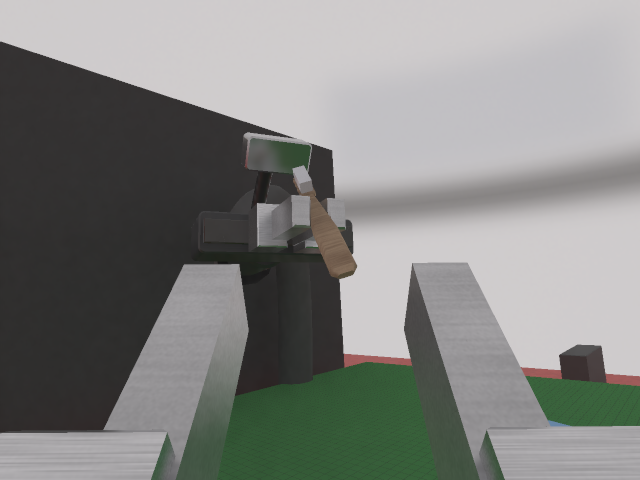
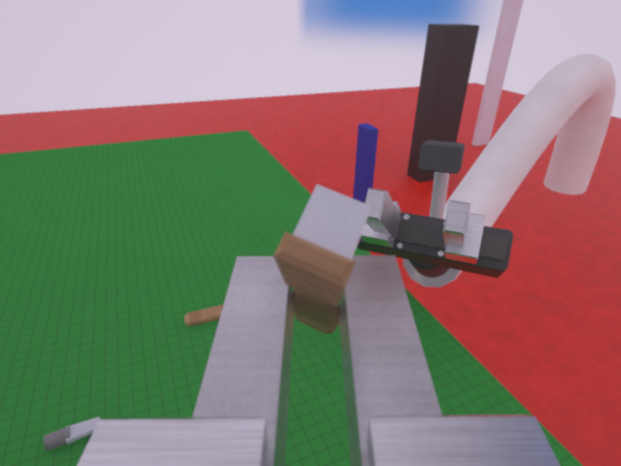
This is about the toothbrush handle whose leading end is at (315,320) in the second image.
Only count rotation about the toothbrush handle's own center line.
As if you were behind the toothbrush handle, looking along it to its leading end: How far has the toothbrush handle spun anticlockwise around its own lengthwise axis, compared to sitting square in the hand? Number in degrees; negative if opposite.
-24
